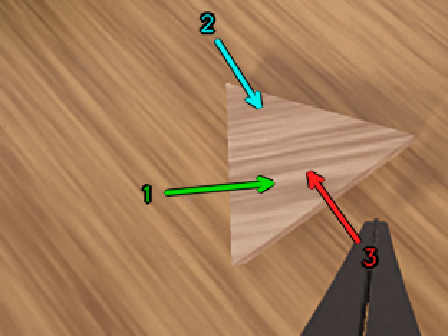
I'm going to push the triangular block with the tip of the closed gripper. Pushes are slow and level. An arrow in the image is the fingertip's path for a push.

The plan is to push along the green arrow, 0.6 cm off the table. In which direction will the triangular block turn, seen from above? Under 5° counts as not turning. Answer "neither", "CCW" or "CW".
CCW
